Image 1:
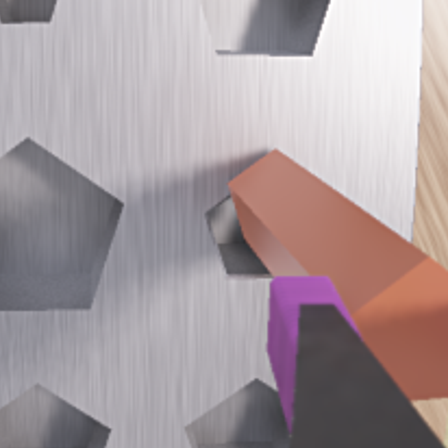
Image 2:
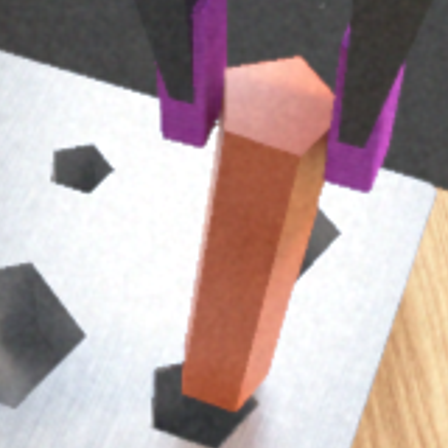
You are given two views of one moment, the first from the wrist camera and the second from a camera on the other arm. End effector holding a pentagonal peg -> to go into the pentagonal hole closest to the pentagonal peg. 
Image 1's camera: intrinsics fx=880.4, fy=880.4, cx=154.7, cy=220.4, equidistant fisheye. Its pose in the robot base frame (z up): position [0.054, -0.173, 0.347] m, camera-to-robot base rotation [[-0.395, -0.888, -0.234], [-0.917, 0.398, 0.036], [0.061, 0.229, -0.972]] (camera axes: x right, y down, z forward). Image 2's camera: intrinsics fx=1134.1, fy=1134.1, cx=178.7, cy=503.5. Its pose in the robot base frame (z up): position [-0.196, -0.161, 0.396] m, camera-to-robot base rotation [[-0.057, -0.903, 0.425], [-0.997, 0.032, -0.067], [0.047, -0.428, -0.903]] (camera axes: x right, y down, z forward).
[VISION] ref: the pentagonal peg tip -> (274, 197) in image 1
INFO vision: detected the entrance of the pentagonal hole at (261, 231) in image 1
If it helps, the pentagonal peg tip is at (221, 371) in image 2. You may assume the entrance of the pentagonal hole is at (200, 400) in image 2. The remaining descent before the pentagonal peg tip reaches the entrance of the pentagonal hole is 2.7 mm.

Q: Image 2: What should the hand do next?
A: Shift the pentagonal peg 0.005 m to the left and 0.010 m toward the viewer. Then push it straight in.
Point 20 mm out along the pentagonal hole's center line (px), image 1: (274, 248)
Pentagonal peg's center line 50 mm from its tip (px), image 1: (322, 243)
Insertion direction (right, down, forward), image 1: [-0.06, -0.23, 0.97]
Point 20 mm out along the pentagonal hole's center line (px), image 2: (204, 365)
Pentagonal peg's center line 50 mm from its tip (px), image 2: (242, 274)
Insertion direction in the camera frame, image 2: [-0.05, 0.43, 0.90]
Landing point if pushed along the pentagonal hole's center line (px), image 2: (220, 376)
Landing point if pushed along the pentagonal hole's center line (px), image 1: (272, 196)

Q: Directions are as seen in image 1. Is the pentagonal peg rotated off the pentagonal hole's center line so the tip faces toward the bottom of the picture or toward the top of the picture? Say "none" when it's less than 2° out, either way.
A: none
